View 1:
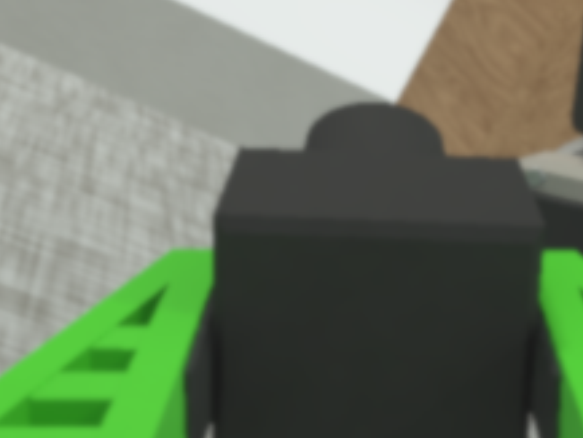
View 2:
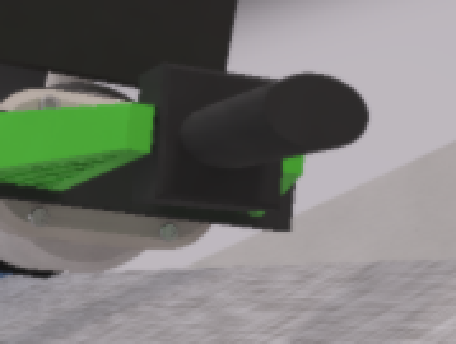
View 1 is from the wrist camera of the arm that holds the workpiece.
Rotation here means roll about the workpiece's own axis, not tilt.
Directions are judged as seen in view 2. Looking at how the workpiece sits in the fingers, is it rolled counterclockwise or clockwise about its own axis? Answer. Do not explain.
counterclockwise
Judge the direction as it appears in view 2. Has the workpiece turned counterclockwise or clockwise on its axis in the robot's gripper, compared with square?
counterclockwise
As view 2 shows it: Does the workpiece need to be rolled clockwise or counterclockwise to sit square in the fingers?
clockwise
